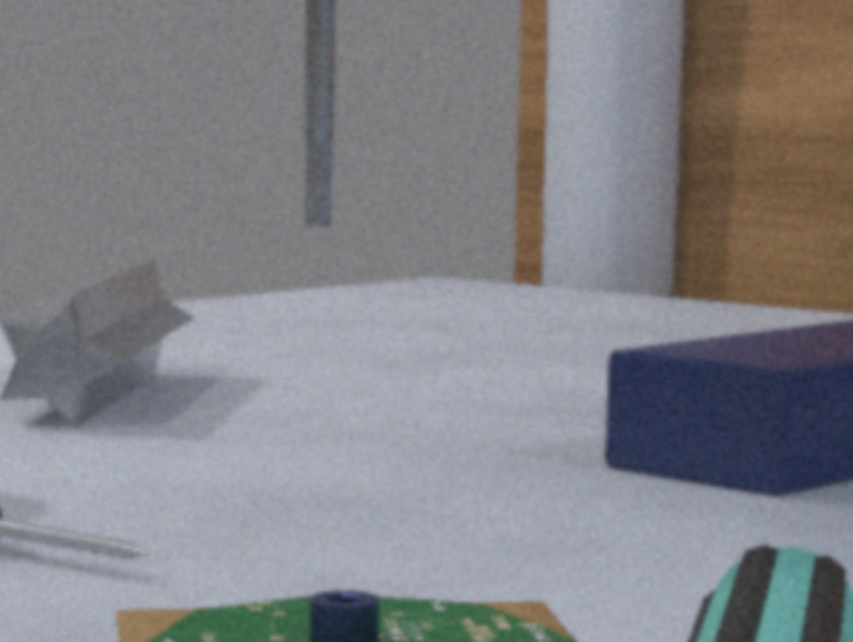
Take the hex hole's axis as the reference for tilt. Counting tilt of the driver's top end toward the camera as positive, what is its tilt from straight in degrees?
8°

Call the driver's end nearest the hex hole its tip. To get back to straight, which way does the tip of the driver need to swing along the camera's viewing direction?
Toward the camera

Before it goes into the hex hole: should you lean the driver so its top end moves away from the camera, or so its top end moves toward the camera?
away

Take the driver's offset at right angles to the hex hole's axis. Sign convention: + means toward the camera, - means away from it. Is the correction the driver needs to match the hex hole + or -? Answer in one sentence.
The correction is +.

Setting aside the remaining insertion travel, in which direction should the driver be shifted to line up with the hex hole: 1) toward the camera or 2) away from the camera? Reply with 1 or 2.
1

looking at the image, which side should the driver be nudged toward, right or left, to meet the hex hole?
right

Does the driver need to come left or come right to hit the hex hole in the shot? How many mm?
Right, 3.3 mm

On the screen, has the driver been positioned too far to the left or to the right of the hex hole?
It has been positioned too far to the left.
